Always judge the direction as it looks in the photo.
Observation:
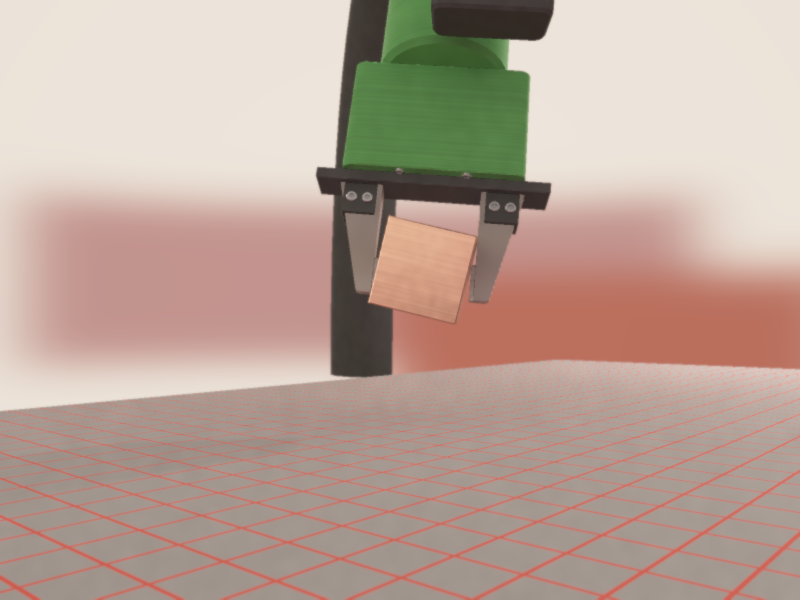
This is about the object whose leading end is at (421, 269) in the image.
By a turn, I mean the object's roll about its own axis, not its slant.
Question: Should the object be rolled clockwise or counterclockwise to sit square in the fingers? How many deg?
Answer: 9° counterclockwise
